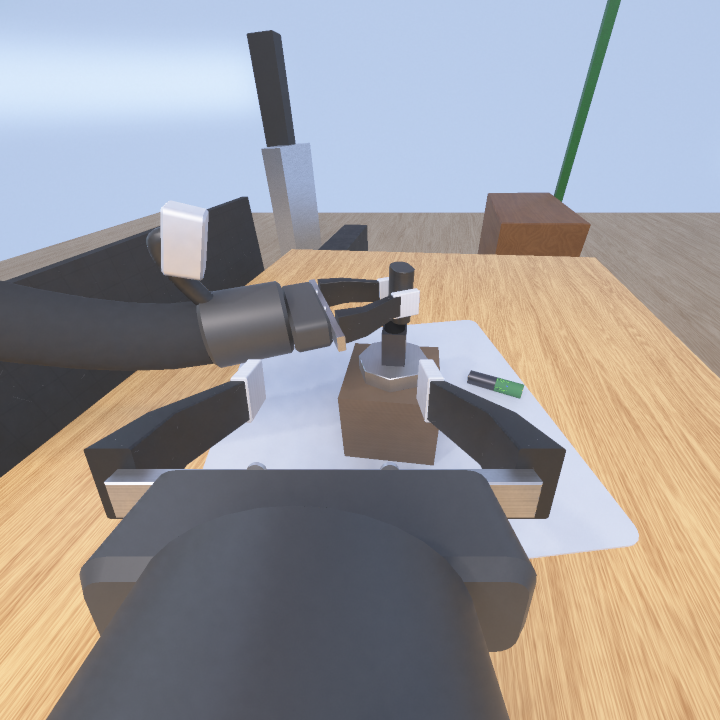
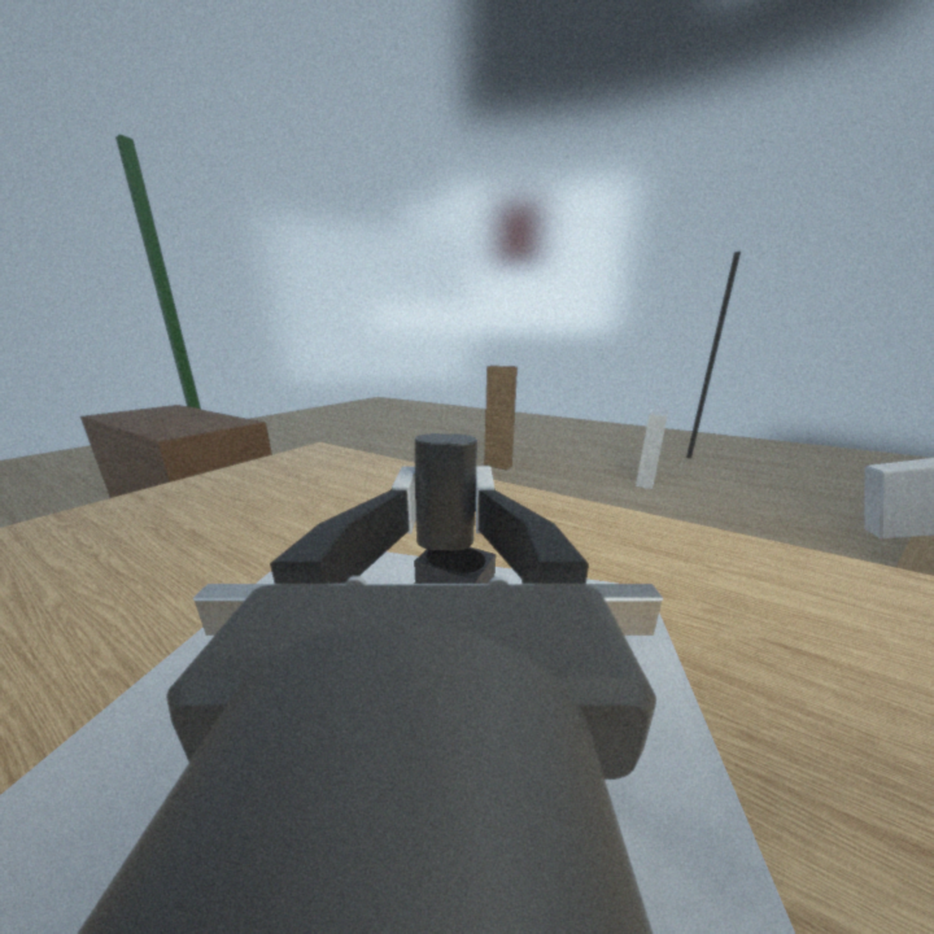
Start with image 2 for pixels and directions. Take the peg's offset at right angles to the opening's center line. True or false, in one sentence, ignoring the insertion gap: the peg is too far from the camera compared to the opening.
True, it is too far from the camera.

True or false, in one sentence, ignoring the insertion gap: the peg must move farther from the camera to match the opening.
False, it must not move farther from the camera.

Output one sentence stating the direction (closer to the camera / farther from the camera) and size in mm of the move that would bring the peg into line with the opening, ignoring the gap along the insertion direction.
Move it 6.1 mm closer to the camera.

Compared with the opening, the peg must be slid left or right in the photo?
Right

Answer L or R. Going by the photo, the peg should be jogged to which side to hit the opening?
R

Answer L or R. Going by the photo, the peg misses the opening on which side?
L

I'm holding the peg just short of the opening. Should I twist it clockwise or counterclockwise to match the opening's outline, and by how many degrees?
Clockwise, 26 degrees.

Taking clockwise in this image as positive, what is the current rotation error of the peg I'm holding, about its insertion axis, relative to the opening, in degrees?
-26°
